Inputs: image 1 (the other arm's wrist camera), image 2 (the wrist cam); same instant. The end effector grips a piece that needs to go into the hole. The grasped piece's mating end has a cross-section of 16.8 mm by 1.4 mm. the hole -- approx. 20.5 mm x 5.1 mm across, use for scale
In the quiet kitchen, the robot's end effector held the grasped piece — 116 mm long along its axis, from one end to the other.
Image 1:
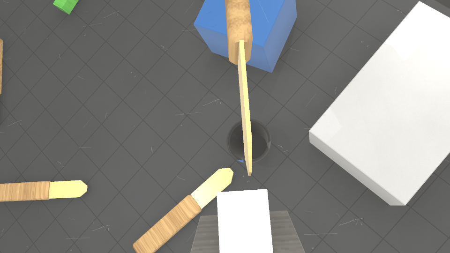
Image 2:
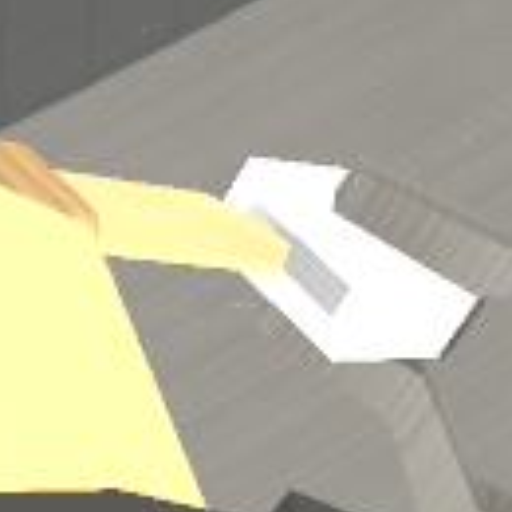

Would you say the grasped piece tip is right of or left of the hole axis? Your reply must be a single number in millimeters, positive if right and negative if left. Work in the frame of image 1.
2.9
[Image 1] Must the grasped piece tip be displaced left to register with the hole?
Yes
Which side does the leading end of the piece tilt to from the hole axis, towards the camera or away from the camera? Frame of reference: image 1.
Towards
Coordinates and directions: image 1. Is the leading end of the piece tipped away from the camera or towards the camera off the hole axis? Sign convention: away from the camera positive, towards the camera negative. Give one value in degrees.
-3
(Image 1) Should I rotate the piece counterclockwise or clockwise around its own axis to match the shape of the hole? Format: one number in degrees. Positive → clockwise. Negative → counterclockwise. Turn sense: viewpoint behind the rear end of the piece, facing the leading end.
3
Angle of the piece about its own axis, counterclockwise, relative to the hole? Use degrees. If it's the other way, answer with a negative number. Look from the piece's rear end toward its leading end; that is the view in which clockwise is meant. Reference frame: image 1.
3
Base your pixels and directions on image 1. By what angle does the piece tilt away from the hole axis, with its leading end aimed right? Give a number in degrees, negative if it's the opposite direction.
0
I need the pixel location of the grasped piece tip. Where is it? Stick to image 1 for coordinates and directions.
(250, 174)
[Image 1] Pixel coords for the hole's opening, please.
(242, 196)
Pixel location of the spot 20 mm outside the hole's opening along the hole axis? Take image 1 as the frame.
(237, 133)
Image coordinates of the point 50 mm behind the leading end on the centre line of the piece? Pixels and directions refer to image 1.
(239, 38)
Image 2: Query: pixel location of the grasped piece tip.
(276, 237)
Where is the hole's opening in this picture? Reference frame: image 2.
(293, 256)
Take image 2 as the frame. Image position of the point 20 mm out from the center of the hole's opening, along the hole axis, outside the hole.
(206, 251)
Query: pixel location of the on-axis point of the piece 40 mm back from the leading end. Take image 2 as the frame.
(75, 210)
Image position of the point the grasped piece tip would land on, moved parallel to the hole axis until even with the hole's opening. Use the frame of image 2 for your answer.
(304, 239)
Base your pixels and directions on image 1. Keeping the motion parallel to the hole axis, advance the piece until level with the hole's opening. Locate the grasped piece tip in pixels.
(251, 195)
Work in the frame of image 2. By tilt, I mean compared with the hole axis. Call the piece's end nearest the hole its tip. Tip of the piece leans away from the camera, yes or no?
No
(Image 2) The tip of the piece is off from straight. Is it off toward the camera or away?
toward
